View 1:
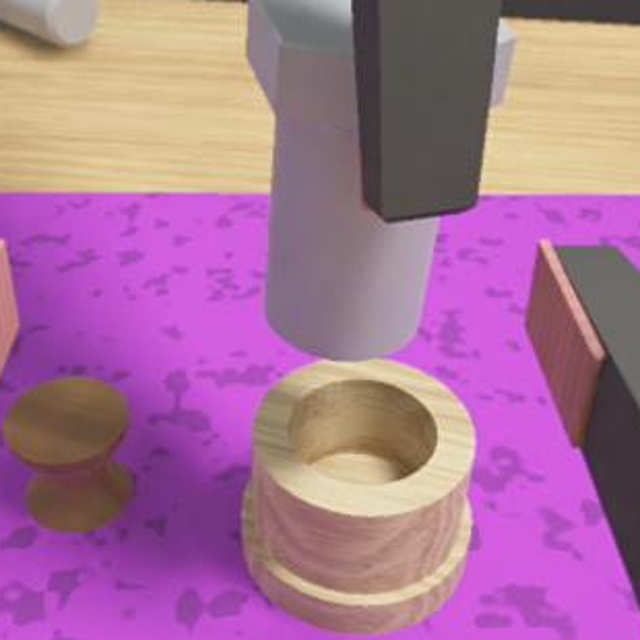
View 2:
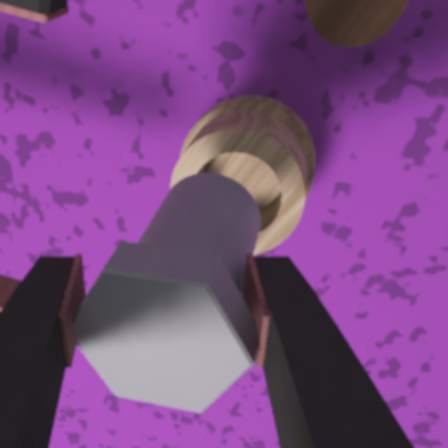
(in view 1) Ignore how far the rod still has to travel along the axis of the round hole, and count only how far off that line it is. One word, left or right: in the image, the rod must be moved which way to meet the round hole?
right
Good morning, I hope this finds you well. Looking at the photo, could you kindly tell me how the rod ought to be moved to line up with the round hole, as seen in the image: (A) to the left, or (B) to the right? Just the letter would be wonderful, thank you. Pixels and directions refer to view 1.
B
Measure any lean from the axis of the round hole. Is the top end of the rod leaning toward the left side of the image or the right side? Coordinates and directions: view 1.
Right side
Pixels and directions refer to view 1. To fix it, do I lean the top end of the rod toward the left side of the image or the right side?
Left side
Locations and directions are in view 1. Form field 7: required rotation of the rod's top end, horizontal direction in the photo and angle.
Left, 3°
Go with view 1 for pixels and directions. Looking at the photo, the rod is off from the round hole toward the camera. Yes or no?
Yes
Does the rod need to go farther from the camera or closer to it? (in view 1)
Farther from the camera, by 4.1 mm.
